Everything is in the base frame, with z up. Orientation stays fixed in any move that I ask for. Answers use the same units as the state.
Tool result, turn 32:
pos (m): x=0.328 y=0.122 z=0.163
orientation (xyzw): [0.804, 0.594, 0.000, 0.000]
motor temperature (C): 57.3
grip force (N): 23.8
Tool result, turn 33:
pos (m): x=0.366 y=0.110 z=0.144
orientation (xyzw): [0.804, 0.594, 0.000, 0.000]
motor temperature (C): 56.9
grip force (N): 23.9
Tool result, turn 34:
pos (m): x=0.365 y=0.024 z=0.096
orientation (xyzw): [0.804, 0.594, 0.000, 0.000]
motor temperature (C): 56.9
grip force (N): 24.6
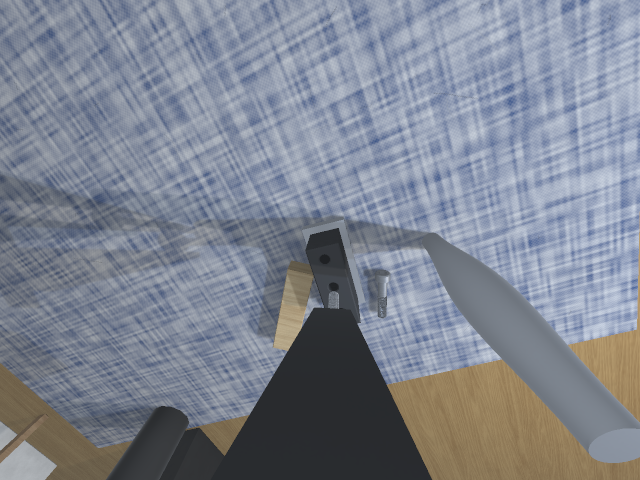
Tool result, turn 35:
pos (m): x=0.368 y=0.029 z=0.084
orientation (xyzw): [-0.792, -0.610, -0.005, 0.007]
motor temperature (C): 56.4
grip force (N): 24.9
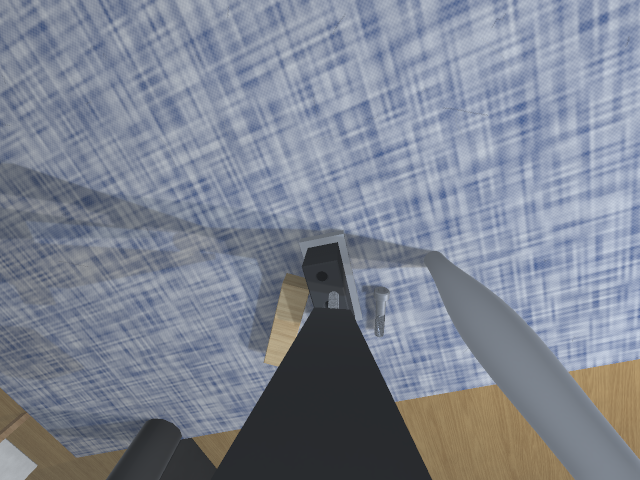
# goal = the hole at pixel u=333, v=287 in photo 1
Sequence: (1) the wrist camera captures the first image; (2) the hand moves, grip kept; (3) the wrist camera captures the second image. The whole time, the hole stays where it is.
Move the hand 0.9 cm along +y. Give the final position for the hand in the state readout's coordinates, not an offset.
x=0.368 y=0.038 z=0.084
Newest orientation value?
[-0.792, -0.610, -0.005, 0.007]
